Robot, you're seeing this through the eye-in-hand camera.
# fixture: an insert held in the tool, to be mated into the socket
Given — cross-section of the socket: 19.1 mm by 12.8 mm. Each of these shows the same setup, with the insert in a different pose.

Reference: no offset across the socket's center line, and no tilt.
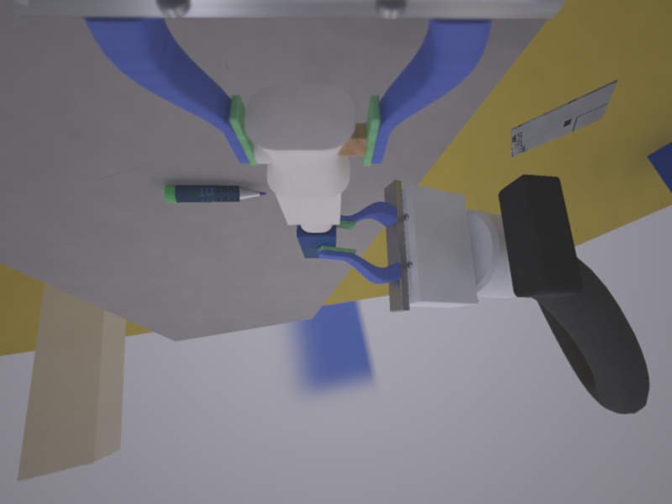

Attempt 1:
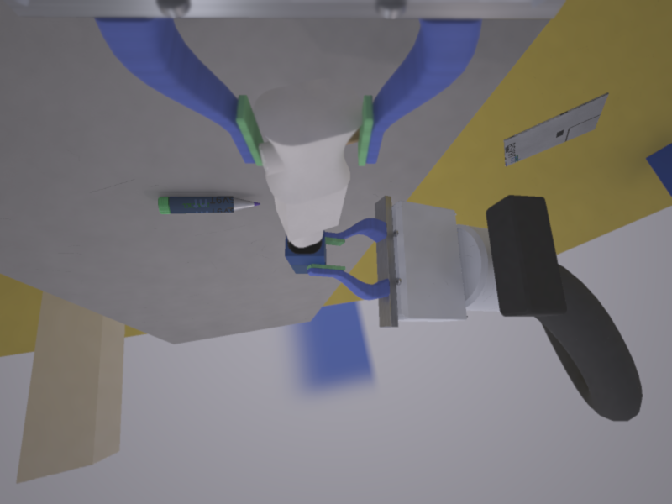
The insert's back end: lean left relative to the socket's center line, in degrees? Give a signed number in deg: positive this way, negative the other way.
-8

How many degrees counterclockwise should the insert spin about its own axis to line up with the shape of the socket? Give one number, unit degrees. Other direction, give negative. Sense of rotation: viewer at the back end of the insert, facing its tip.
-23

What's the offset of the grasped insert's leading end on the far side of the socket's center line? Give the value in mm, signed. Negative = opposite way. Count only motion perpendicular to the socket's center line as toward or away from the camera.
1.5

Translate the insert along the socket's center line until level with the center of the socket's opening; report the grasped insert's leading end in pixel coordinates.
(307, 239)

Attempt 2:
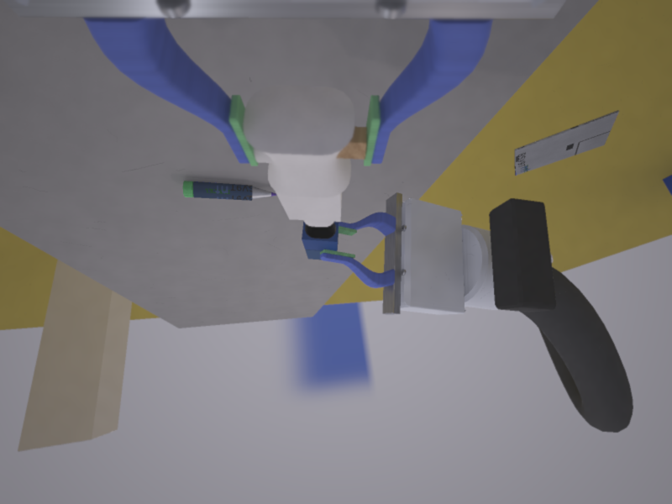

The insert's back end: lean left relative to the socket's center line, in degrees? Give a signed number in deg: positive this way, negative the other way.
1

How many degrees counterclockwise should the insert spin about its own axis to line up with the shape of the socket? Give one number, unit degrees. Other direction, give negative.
-1

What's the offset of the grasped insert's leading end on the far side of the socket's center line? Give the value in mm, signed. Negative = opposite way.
0.2

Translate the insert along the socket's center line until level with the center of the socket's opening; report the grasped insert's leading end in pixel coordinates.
(320, 228)

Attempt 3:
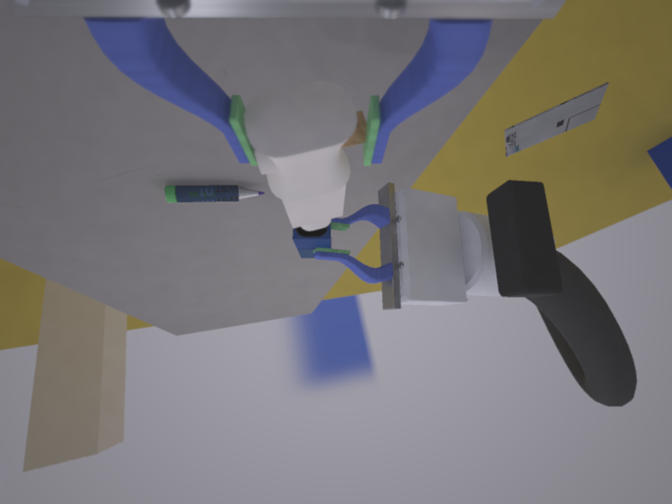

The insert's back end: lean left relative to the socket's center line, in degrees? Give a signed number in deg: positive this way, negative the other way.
-1

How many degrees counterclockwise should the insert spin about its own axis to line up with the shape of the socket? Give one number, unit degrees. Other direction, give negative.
-15

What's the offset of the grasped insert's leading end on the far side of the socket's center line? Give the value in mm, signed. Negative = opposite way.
0.3

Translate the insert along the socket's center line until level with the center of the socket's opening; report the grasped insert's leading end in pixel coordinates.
(316, 224)

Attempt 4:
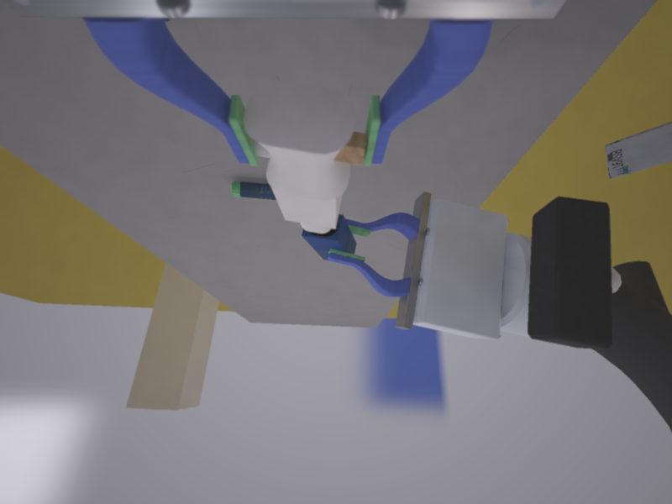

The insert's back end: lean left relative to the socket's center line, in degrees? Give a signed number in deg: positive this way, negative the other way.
-13

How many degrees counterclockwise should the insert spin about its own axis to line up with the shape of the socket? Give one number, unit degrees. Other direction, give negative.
-1

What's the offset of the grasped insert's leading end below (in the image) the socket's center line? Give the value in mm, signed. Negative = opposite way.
1.1

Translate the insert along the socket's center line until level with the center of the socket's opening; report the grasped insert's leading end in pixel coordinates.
(319, 227)

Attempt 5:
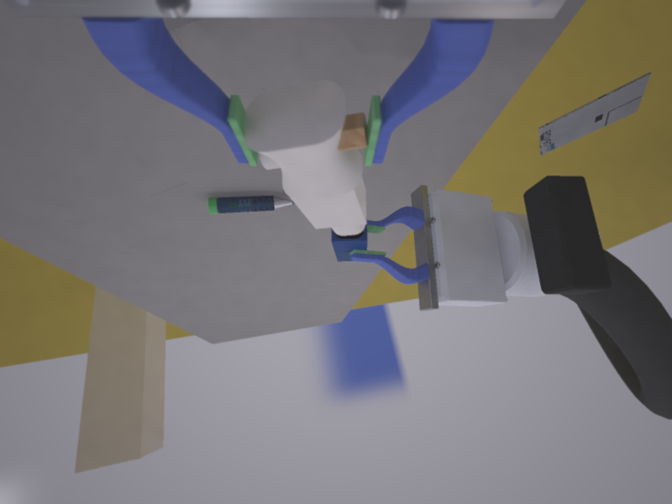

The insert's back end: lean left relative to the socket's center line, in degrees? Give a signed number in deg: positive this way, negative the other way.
8

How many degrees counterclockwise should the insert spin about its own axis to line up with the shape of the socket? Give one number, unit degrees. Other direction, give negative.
0

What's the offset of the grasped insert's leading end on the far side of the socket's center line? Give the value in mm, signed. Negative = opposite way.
-4.9

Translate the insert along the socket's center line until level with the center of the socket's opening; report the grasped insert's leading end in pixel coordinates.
(350, 235)

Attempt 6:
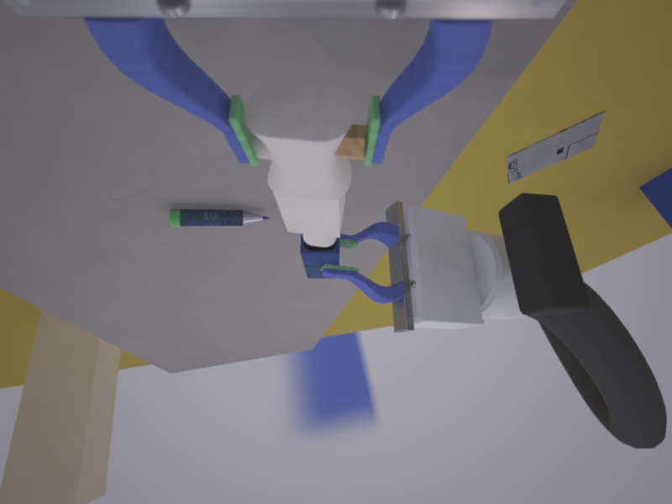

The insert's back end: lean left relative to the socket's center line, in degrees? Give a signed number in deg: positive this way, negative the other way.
1

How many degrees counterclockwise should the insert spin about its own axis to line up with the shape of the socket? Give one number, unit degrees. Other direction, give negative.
8

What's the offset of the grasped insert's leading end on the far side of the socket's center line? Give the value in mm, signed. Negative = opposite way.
-0.1

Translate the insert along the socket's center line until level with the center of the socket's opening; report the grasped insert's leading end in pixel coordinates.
(320, 240)

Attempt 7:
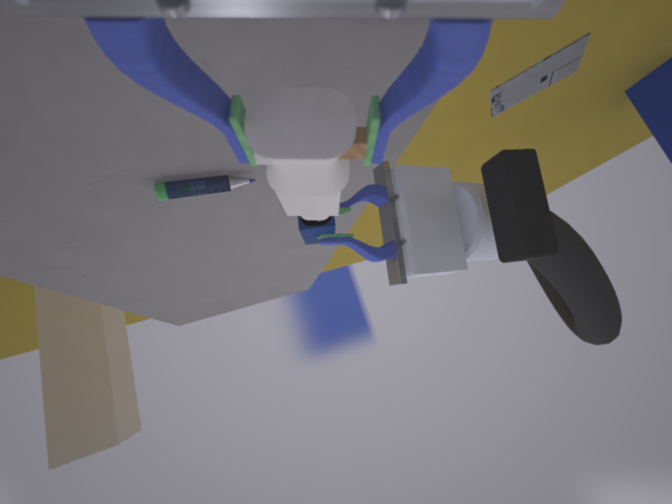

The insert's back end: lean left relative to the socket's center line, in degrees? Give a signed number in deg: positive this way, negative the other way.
0

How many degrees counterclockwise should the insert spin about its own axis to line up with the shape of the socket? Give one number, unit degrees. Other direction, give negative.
7

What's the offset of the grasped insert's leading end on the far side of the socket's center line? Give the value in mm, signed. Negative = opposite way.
-0.2

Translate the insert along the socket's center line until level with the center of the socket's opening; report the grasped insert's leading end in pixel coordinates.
(316, 215)
